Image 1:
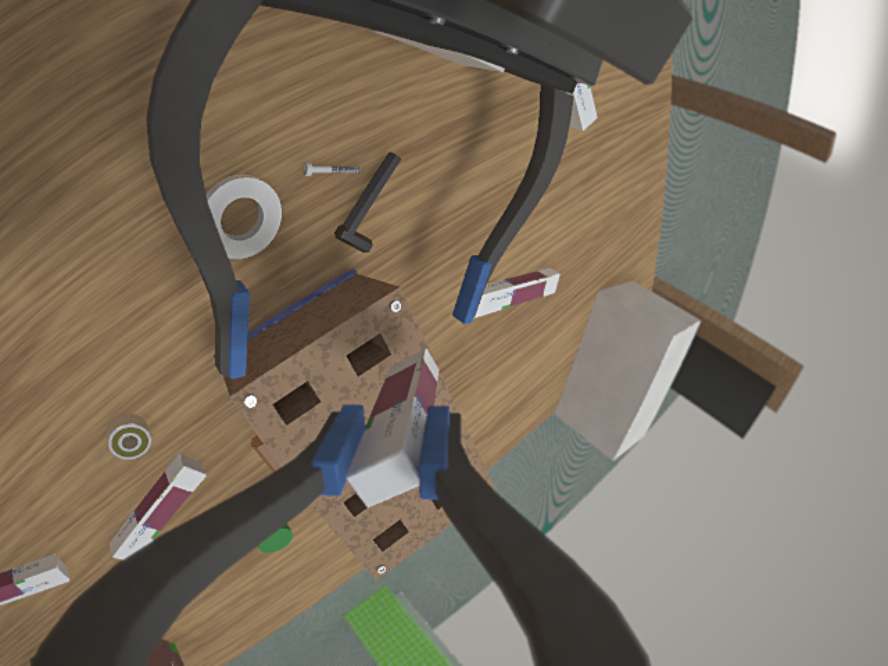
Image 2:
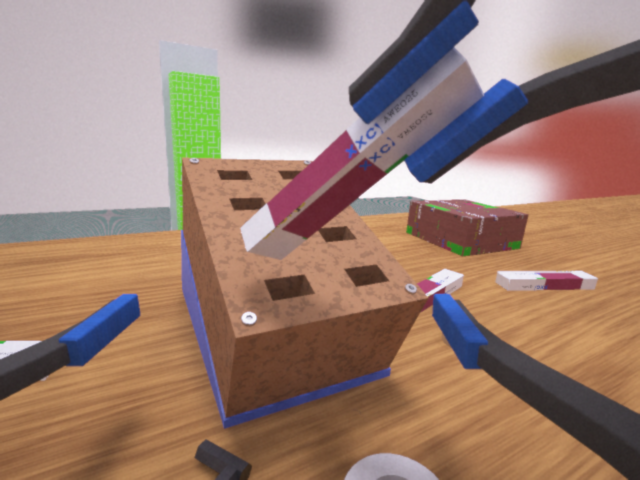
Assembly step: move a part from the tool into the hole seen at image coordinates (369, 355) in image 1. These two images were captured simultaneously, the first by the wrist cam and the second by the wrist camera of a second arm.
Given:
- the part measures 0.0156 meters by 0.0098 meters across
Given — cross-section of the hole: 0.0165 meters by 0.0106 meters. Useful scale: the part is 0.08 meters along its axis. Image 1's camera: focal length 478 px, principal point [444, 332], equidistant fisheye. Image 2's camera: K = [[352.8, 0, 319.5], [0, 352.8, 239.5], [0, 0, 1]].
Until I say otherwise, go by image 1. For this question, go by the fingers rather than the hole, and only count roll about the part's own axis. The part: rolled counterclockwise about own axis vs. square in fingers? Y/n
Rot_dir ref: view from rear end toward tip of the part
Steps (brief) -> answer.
Across its tip, its midline runs from [398, 376] to [431, 358]
Square in the fingers, that would run from [395, 367] to [433, 367]
So it's rolled about 29° counterclockwise
=> Yes

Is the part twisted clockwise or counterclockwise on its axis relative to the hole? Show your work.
Across its tip, its midline runs from [398, 376] to [431, 358]
Matched to the hole, that would run from [397, 375] to [432, 360]
So it's rolled about 4° counterclockwise
=> Counterclockwise

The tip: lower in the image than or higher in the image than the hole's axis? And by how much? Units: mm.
3.4 mm lower

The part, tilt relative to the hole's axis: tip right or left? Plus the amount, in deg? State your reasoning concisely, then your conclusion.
Tip at [414, 367]
50 mm back along its center line: [399, 424]
If it were straight, that would be at [493, 414]
The difference has a component of 82.7 px left
At about 3.04 px/mm, that's 82.7 / 3.04 = 27.2 mm
Its rear end leans asin(27.2 / 50) = 33° that way, so its tip points right
=> 33° right
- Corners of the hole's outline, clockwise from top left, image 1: [345, 355], [380, 332], [391, 354], [358, 377]
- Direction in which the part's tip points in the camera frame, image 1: [0.03, -0.25, 0.97]
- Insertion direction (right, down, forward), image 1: [-0.52, -0.22, 0.83]
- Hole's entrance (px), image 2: [289, 286]
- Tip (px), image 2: [260, 245]
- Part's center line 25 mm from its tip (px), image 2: [311, 201]
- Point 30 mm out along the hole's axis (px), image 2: [305, 219]
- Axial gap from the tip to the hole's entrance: 13.9 mm
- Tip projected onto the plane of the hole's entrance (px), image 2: [255, 274]
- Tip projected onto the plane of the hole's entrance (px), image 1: [398, 358]
